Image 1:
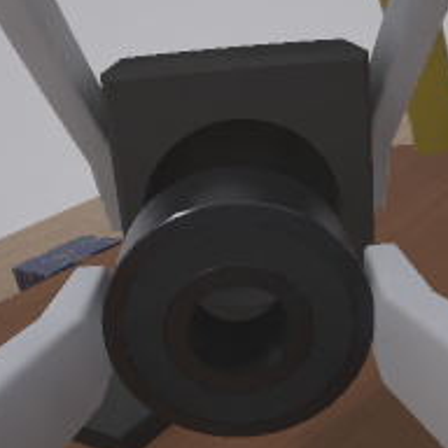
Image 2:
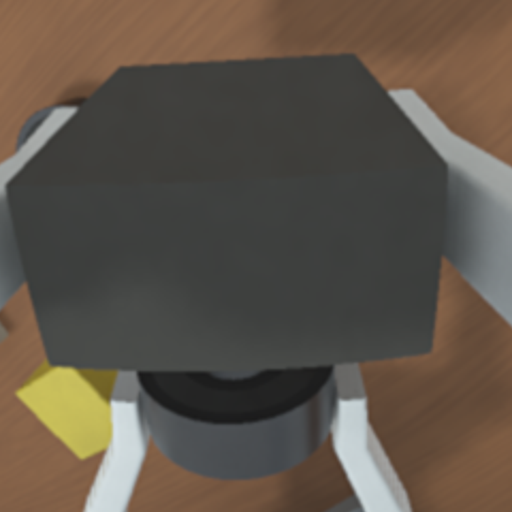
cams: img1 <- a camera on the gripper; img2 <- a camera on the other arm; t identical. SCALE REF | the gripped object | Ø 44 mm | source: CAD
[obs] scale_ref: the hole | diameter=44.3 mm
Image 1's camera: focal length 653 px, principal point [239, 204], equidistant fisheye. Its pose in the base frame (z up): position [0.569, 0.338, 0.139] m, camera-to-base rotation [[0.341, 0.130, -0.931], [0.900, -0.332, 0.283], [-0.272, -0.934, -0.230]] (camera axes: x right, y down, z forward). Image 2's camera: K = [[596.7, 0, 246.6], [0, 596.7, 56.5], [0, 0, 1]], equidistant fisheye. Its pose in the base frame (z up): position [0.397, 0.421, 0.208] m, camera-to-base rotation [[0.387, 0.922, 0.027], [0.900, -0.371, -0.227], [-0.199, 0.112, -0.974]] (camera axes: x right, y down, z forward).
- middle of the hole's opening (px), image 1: [242, 217]
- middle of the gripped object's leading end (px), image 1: [236, 281]
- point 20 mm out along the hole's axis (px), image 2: [242, 339]
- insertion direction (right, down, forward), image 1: [-0.02, -0.33, 0.94]
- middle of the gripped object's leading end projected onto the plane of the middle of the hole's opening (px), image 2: [225, 254]

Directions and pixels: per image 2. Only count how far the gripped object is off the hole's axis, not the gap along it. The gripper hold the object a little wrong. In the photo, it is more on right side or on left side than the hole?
Left side

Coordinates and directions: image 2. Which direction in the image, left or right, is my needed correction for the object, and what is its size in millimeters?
Right, 2 mm
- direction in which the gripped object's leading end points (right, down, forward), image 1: [-0.02, -0.33, 0.94]
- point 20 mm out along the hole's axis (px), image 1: [245, 253]
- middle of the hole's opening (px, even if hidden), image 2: [235, 261]
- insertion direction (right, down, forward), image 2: [-0.06, -0.98, -0.20]

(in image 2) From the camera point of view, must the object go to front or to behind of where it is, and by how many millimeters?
To front, 3 mm

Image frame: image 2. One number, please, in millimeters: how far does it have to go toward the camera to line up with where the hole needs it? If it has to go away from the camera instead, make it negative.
+3 mm
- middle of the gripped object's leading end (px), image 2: [234, 354]
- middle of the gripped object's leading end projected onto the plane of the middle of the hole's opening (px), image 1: [234, 229]
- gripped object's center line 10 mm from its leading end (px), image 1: [237, 307]
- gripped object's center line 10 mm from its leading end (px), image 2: [238, 386]
